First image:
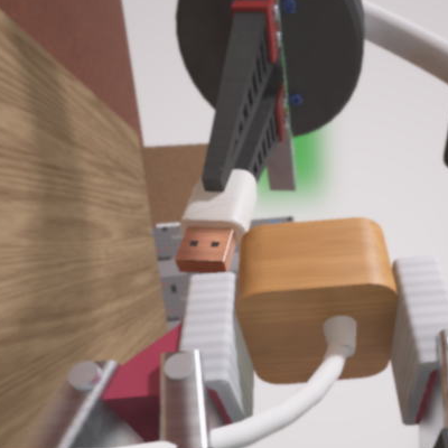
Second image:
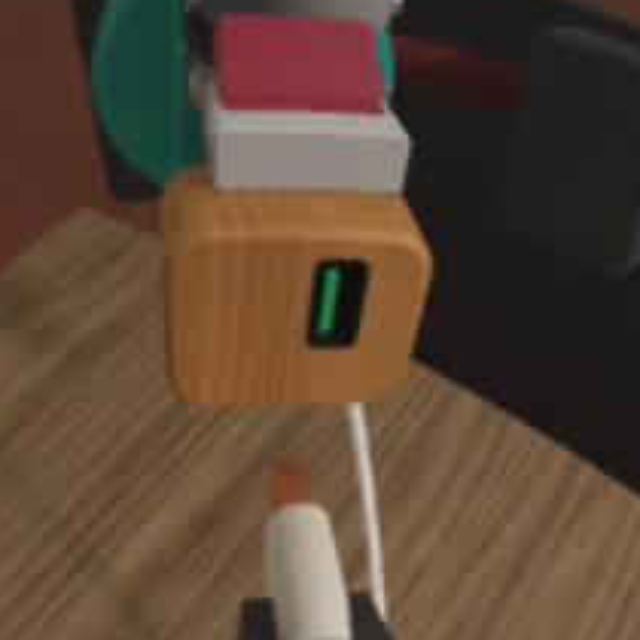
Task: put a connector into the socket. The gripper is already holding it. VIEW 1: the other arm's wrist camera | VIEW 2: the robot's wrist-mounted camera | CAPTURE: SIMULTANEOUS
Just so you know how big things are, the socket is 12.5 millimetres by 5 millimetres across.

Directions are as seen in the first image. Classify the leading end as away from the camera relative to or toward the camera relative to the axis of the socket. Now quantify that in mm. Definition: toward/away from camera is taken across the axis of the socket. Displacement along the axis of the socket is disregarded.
9.8 mm away
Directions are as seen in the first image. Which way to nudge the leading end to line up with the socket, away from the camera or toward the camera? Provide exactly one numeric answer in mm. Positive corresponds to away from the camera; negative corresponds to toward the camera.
-9.8
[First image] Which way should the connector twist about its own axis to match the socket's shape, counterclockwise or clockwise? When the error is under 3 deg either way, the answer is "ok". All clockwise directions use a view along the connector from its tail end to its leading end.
ok
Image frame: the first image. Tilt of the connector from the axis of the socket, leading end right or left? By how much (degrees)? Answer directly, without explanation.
8 deg left
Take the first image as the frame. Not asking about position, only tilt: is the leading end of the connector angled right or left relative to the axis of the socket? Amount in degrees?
8 deg left
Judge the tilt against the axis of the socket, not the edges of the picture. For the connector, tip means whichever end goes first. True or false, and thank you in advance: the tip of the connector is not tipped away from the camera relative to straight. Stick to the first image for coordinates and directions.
False
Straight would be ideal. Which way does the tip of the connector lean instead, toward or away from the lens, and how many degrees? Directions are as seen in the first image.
Away from the lens, 2°
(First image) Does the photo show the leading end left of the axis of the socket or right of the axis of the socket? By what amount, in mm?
29.8 mm left
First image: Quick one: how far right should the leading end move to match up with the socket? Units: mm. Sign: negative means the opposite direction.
29.8
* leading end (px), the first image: [201, 267]
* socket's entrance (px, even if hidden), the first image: [331, 257]
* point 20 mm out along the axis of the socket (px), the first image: [324, 201]
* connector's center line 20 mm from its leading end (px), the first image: [219, 212]
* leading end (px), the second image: [283, 486]
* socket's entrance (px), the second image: [336, 305]
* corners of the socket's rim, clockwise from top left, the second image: [322, 265], [362, 266], [349, 342], [312, 342]
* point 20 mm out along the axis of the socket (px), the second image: [367, 416]
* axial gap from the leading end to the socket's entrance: 5.2 mm
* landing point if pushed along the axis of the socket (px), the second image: [280, 461]
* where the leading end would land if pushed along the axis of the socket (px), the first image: [198, 283]
